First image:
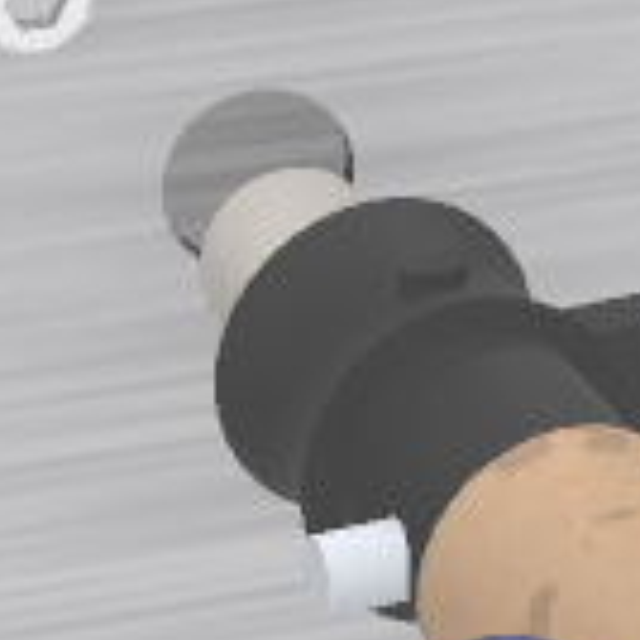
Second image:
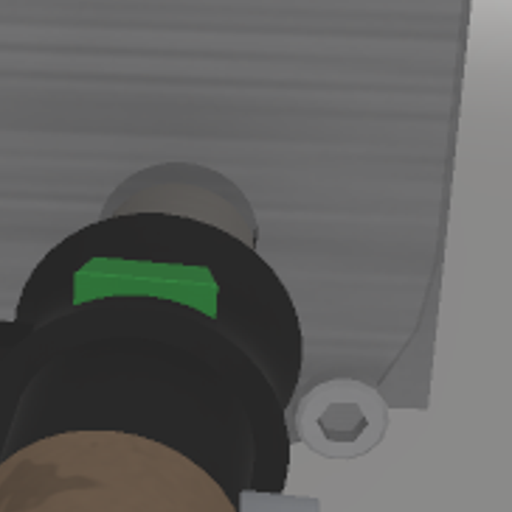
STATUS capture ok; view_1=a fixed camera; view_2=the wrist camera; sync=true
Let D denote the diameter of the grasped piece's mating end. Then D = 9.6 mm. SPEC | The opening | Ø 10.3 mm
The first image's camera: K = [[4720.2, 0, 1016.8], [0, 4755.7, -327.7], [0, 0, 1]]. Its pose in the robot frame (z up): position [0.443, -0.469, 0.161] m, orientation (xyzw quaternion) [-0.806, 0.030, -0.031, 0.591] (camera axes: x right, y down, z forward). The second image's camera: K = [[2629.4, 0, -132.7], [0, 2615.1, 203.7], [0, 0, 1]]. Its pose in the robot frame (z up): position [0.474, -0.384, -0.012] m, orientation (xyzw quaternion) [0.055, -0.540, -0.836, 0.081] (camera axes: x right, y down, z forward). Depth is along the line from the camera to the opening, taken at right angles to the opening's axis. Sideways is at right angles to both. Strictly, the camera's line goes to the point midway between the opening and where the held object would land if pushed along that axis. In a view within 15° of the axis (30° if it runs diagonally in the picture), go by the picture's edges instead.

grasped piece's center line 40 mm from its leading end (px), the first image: (586, 597)
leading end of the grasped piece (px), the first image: (284, 250)
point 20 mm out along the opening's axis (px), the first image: (348, 336)
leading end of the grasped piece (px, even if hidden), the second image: (178, 250)

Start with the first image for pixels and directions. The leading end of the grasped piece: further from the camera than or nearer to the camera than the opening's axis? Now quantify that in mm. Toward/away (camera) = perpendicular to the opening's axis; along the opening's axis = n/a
further, 1.4 mm

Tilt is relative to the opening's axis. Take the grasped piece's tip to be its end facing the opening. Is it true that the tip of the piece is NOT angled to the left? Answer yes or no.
no

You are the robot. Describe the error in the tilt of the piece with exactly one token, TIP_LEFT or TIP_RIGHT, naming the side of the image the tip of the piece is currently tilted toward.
TIP_LEFT
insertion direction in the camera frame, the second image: [0.09, -0.41, 0.91]
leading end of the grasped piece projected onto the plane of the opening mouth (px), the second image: (177, 213)
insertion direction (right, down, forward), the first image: [-0.36, -0.28, 0.89]
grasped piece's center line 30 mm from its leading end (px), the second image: (122, 483)
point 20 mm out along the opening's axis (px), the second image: (182, 380)
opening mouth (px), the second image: (176, 235)
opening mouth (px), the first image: (258, 180)

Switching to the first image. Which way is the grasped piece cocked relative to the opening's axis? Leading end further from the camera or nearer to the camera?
nearer

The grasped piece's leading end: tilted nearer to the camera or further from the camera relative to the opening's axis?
nearer
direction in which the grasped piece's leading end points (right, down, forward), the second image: [0.20, -0.39, 0.90]
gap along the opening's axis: 5.7 mm
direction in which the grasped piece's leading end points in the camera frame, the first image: [-0.47, -0.28, 0.84]
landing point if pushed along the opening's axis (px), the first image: (260, 207)

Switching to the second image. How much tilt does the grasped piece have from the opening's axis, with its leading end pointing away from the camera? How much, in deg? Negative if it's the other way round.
1

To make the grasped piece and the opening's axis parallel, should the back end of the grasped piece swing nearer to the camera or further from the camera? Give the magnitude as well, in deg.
further, 1 deg
